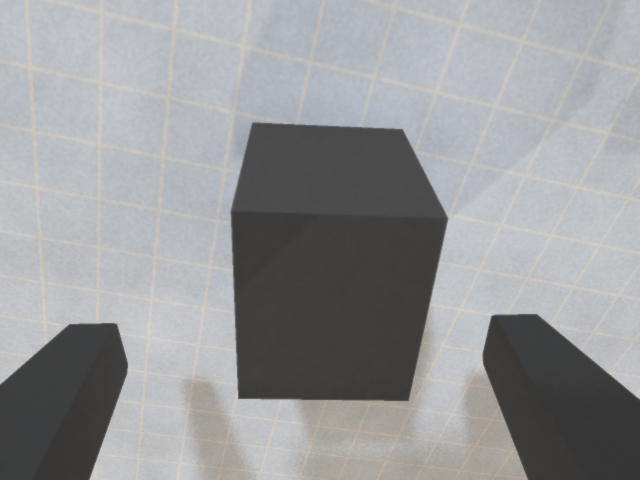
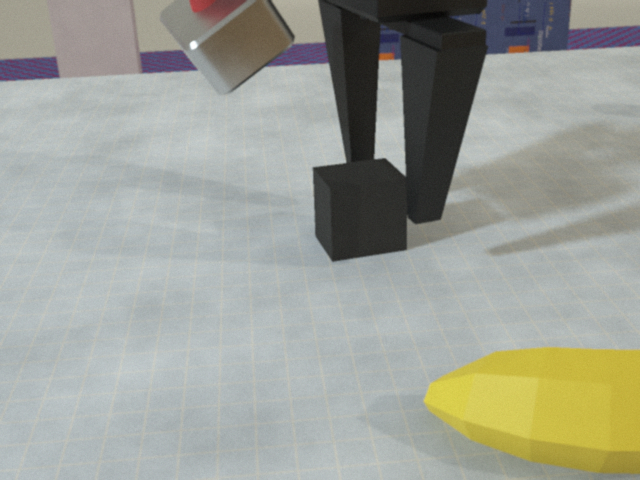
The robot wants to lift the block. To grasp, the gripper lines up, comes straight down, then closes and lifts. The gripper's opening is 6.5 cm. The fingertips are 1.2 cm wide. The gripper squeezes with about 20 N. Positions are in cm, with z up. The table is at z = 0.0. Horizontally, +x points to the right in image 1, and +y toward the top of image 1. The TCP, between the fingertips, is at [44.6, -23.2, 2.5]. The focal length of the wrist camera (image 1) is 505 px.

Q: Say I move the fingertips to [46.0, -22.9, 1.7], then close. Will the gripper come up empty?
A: No
